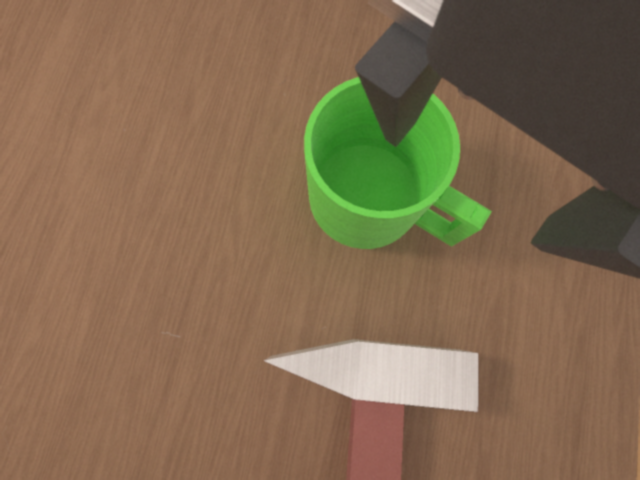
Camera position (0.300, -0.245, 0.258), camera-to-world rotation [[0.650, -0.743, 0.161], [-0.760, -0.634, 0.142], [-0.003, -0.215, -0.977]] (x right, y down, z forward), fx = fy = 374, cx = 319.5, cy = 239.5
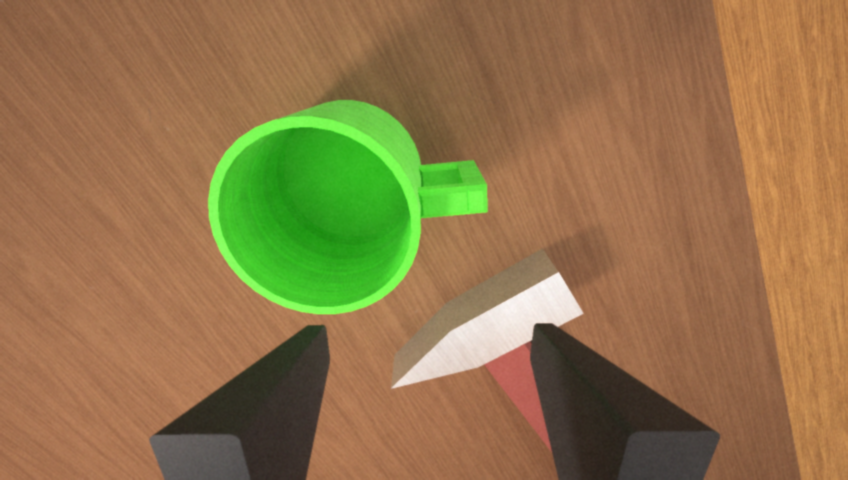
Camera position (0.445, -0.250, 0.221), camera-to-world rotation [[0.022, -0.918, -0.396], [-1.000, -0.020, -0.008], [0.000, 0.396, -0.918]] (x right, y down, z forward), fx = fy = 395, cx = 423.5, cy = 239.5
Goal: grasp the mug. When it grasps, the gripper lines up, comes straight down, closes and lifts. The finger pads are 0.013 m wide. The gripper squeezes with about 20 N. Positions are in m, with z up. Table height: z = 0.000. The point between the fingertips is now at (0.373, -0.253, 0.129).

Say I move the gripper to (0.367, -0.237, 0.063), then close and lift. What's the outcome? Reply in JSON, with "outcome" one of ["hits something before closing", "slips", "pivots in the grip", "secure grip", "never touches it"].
{"outcome": "secure grip"}
